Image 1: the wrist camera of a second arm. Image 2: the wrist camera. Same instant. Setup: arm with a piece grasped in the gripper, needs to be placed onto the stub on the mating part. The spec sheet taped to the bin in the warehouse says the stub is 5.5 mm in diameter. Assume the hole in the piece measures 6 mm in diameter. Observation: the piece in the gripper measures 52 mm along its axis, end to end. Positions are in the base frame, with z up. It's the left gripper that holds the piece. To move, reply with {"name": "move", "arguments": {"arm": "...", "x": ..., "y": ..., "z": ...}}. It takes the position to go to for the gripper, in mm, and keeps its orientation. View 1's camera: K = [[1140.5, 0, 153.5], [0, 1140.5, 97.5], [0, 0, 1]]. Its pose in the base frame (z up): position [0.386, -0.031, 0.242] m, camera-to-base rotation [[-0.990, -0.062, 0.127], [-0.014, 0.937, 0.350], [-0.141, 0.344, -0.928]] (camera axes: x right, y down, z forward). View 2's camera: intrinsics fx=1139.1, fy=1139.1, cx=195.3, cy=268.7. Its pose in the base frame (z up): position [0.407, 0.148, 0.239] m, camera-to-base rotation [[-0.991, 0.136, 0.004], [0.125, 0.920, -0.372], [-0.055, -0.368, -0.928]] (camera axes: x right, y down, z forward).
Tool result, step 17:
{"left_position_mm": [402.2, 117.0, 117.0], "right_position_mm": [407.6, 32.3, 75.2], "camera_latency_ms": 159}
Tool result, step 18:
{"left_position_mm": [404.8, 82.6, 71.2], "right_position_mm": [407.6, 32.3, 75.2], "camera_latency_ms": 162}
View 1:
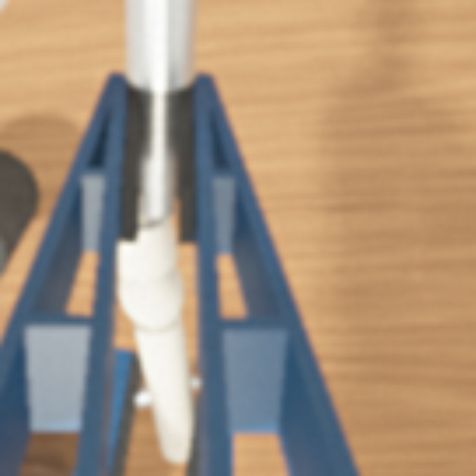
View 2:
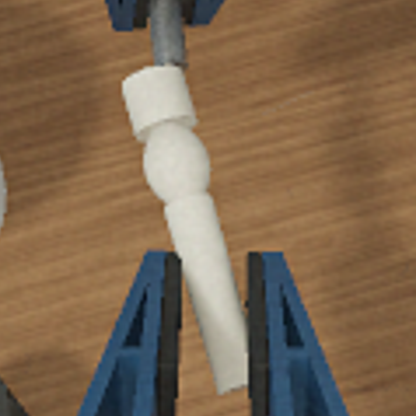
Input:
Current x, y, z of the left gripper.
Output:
[404.8, 82.6, 71.2]
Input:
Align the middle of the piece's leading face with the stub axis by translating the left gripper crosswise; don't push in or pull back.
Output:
{"name": "move", "arguments": {"arm": "left", "x": 401.5, "y": 82.6, "z": 70.9}}
